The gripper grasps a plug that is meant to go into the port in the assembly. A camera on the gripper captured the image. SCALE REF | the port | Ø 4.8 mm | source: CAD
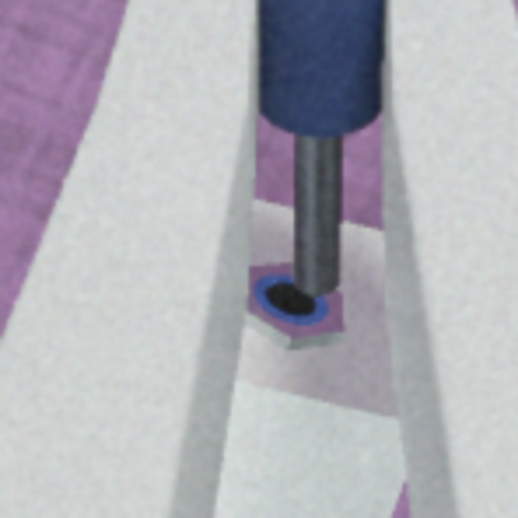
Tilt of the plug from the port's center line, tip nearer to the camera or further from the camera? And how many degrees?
further, 6 degrees
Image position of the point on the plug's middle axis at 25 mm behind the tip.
[321, 26]
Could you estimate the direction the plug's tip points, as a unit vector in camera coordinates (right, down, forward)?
[-0.01, 0.92, 0.38]
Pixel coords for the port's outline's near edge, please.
[285, 314]
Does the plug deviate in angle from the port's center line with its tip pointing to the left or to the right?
right
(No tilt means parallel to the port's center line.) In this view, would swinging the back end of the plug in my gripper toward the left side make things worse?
Yes
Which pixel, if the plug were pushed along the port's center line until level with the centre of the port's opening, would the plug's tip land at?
[289, 363]
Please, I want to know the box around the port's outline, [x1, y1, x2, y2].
[264, 282, 316, 317]
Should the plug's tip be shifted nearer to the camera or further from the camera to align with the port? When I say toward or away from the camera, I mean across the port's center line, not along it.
further
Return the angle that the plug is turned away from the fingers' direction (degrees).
90 degrees
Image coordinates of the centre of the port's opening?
[290, 299]
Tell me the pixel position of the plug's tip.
[316, 286]
